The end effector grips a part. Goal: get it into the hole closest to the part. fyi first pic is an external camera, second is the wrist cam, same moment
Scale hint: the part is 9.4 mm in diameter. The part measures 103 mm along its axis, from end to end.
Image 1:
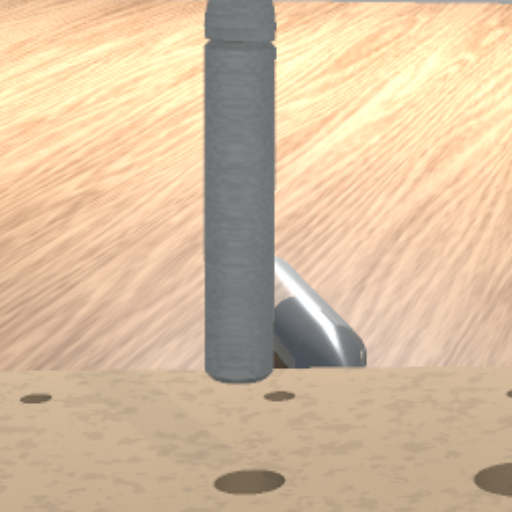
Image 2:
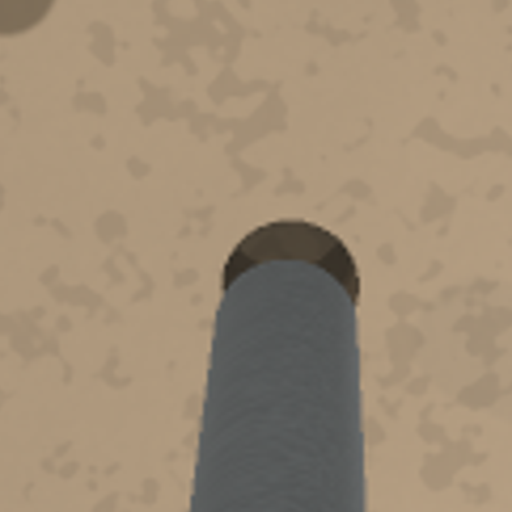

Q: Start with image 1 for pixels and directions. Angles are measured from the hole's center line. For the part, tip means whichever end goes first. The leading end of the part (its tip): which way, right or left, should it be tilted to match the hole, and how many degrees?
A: Right, 3°
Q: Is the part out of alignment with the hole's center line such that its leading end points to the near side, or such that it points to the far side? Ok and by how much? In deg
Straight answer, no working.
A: near side, 1°
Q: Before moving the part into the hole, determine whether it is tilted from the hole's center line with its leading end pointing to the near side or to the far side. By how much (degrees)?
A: near side, 1°
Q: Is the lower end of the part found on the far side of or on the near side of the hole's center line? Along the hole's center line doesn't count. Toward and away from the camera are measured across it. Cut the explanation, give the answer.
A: near side
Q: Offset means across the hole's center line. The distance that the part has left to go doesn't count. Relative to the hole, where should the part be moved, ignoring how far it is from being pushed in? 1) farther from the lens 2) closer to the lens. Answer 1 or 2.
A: 1
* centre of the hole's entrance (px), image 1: (249, 481)
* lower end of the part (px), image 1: (239, 376)
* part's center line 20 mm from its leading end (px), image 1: (239, 234)
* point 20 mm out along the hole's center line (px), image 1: (243, 345)
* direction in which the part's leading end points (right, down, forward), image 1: [-0.04, 0.97, 0.24]
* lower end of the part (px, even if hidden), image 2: (286, 324)
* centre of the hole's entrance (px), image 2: (290, 287)
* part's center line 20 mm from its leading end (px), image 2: (281, 427)
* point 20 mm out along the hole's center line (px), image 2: (294, 363)
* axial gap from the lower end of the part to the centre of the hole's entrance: 16 mm
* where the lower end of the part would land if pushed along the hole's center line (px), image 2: (283, 266)
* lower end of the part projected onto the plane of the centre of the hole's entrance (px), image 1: (244, 485)
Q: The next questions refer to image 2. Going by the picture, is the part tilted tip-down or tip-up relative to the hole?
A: tip-up
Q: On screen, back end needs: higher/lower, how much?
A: Higher, 3°
